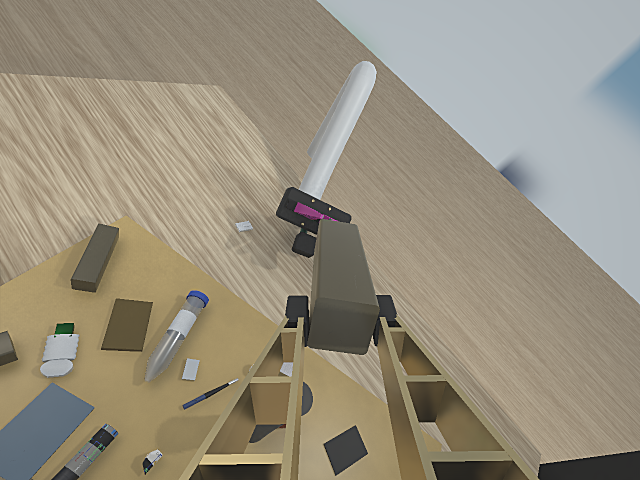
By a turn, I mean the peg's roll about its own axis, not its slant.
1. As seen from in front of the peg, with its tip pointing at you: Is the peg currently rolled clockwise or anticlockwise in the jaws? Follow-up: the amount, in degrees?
Anticlockwise, 9.8°
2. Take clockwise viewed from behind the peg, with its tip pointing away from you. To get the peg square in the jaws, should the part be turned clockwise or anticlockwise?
Anticlockwise
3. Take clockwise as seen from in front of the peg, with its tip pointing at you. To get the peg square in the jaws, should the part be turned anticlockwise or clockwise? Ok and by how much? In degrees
Clockwise, 9.8°
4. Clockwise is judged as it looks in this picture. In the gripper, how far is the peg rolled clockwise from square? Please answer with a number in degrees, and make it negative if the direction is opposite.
9.8
